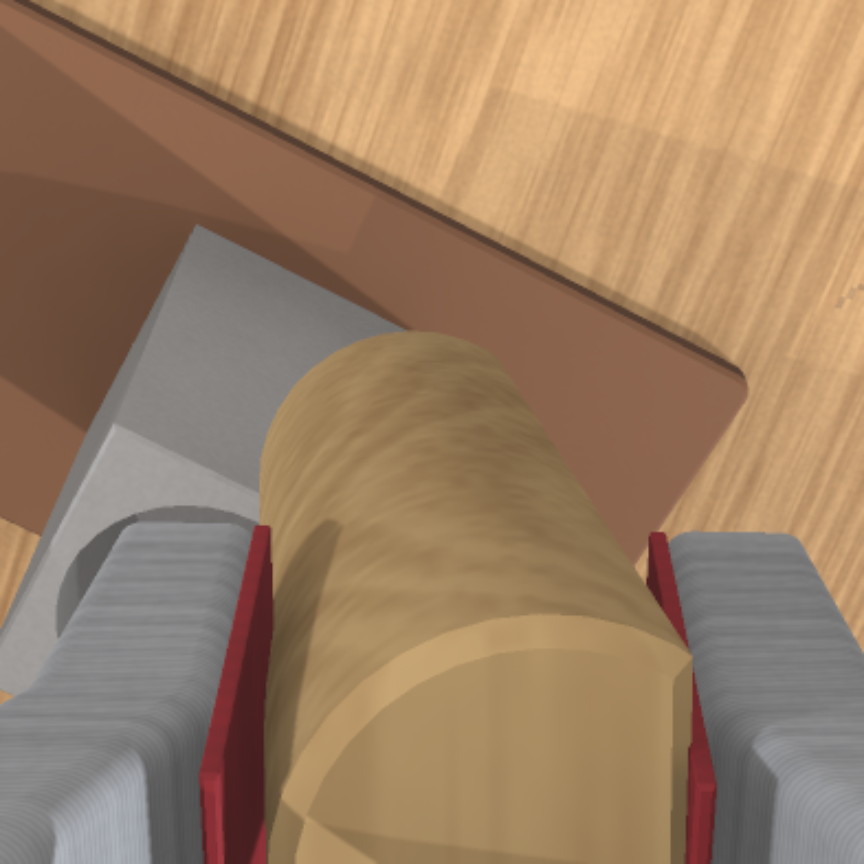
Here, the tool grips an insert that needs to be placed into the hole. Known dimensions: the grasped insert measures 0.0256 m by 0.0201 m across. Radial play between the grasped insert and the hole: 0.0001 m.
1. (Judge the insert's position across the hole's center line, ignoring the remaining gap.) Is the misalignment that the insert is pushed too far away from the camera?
No

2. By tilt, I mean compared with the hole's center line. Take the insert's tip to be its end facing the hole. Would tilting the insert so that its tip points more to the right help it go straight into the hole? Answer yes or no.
yes

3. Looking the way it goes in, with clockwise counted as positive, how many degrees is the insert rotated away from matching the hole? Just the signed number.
-28

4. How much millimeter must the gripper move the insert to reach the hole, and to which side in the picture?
16.6 mm to the left

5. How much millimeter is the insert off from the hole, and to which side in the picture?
16.6 mm to the right

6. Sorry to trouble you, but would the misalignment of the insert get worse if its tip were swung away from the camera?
Yes

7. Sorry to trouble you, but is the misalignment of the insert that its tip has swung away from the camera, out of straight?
Yes
